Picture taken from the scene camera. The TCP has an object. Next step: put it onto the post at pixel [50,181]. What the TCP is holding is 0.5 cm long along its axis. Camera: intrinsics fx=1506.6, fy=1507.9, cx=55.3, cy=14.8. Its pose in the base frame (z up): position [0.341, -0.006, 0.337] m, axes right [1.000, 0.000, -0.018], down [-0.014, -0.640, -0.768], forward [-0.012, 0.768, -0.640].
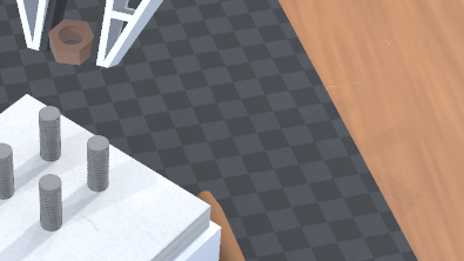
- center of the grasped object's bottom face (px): (72, 49)
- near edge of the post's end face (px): (50, 189)
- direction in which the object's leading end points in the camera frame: [0.06, 0.70, 0.71]
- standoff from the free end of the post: 45.9 mm
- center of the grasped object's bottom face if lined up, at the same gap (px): (46, 46)
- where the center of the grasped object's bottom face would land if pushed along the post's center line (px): (74, 185)
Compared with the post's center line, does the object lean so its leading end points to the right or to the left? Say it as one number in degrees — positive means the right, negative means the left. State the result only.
2.2
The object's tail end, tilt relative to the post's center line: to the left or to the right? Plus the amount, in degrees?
left, 2.2 degrees
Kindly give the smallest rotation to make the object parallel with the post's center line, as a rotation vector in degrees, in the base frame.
[-6, 2, 0]
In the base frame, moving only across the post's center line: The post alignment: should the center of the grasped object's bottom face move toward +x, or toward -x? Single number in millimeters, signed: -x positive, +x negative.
6.3
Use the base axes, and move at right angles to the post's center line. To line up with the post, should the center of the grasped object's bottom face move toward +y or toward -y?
+y
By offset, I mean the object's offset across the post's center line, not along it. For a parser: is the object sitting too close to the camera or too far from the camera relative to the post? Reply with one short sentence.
It is too close to the camera.
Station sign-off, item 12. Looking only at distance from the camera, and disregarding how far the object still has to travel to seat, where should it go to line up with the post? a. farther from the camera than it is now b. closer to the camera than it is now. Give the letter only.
a
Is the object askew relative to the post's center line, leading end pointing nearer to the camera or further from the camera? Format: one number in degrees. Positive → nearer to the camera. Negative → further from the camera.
-5.6
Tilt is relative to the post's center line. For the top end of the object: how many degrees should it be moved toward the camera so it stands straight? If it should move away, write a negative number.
-5.6°
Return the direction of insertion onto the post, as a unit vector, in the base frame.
[0.00, 0.00, -1.00]
